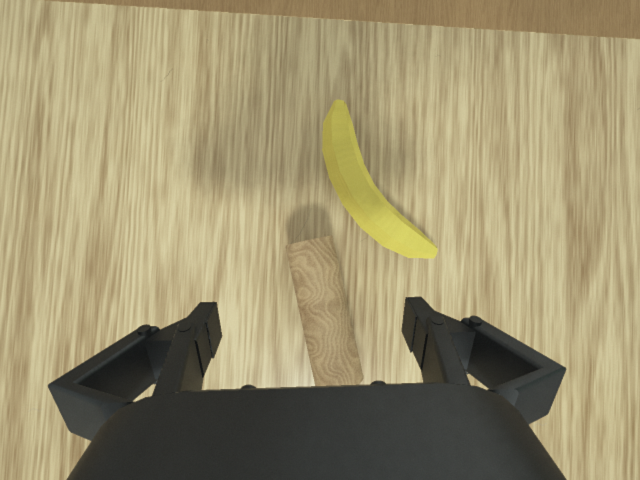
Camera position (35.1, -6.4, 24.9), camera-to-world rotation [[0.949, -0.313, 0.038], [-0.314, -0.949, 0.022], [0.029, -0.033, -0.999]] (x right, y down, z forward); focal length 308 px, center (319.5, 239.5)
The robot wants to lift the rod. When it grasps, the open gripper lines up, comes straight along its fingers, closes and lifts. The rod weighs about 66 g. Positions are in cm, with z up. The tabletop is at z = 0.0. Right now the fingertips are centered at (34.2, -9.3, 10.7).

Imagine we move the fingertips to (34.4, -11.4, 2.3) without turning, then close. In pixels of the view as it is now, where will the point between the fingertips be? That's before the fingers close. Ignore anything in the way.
(323, 318)

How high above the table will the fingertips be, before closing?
2.3 cm

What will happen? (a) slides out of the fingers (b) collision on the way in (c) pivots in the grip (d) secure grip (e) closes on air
d

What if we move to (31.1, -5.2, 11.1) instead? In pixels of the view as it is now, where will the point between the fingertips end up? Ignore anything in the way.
(217, 252)

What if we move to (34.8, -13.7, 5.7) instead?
(343, 364)

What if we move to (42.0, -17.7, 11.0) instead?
(535, 440)

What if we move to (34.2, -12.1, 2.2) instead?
(323, 328)
